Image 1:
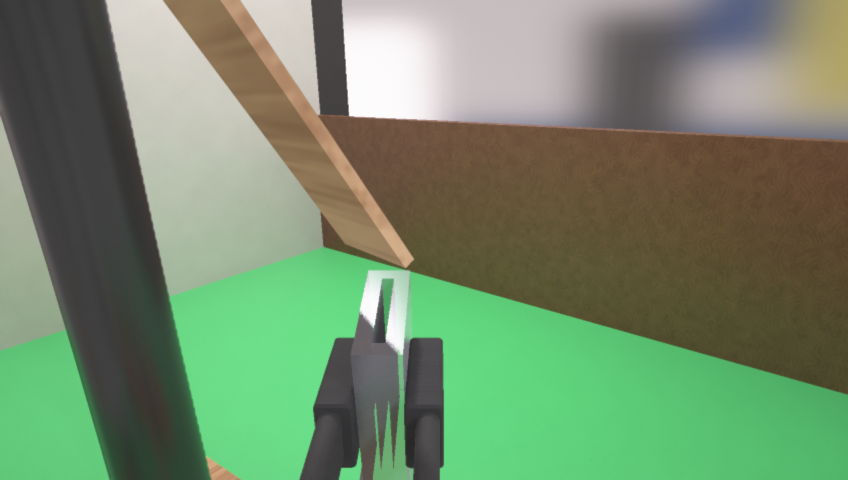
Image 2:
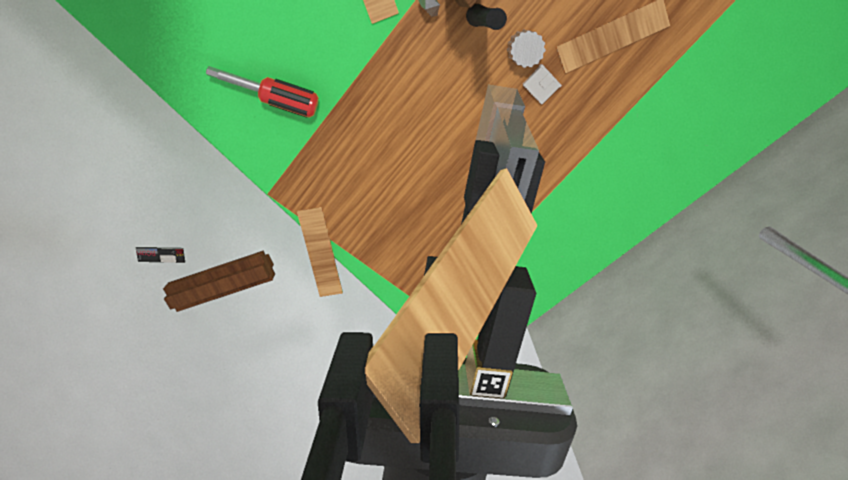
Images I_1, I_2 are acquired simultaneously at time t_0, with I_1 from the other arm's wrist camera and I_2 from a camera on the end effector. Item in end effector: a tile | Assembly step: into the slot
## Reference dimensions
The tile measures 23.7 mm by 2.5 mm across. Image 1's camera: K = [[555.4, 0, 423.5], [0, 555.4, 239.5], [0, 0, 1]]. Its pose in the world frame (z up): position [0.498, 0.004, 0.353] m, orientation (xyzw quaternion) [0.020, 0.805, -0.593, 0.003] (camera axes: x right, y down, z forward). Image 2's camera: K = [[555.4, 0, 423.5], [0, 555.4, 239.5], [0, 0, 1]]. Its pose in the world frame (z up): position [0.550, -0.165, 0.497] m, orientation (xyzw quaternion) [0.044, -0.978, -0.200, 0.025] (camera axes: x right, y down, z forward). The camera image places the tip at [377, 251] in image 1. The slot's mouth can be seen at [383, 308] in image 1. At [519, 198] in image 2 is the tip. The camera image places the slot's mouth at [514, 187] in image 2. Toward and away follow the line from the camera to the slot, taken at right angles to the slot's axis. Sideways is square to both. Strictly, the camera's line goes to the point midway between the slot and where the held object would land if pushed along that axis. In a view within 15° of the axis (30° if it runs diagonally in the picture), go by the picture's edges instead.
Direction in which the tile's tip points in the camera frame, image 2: [0.44, -0.56, 0.70]

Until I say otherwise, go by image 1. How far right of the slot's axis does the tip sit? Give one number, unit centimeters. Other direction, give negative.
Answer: -0.06

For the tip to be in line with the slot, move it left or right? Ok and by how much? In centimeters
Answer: 0.06 cm right
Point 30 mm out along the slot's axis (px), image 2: [528, 232]

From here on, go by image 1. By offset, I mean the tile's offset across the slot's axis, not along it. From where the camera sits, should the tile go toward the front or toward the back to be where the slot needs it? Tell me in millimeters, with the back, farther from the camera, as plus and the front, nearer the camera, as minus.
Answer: -2.8 mm

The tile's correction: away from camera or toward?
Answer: Toward the camera.

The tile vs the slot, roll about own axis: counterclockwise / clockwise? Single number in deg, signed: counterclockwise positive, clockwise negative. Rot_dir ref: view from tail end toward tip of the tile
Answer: 42

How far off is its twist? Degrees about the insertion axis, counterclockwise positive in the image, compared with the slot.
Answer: +42

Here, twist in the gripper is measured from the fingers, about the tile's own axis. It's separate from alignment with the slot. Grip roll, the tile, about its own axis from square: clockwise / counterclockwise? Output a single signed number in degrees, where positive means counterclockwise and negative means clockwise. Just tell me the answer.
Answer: 32
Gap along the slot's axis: 1.25 cm
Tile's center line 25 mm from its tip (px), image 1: [310, 157]

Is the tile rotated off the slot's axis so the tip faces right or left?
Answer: Right

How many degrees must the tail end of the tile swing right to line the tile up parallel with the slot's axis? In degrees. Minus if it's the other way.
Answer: 27

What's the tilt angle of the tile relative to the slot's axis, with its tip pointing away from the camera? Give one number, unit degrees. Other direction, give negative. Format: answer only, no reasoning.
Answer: 6

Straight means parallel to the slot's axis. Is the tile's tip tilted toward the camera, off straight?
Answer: No.
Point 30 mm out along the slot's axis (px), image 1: [375, 179]
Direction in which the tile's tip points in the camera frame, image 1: [0.46, 0.71, 0.53]
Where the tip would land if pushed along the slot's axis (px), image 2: [513, 180]
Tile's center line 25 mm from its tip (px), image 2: [493, 238]
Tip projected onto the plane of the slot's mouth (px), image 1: [380, 300]
